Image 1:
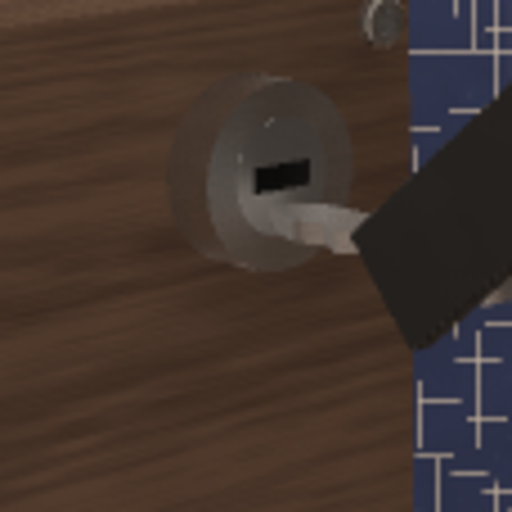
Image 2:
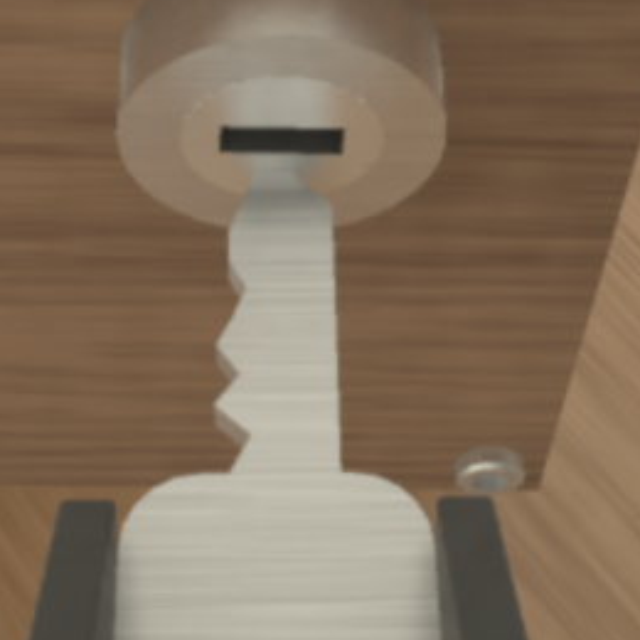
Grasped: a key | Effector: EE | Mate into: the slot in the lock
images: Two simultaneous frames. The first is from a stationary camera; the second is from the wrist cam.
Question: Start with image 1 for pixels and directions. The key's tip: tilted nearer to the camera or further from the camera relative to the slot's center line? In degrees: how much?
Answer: 0.0 deg

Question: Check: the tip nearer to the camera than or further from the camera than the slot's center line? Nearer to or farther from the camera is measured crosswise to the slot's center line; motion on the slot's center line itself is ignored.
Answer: further

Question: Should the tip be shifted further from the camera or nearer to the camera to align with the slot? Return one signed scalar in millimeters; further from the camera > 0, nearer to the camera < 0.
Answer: -1.1
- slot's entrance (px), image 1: [281, 176]
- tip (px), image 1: [280, 217]
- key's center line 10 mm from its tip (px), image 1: [336, 230]
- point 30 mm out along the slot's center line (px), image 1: [455, 214]
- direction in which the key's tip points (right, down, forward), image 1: [-0.76, -0.16, 0.63]
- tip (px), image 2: [272, 182]
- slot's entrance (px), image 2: [281, 140]
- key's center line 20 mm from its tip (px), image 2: [275, 434]
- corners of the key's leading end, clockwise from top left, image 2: [255, 171], [290, 171], [290, 193], [255, 193]
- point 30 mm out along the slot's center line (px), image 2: [287, 542]
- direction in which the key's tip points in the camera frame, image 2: [-0.01, -0.74, 0.67]
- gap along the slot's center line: 0.2 mm
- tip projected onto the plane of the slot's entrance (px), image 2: [272, 180]
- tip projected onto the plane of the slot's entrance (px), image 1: [279, 217]
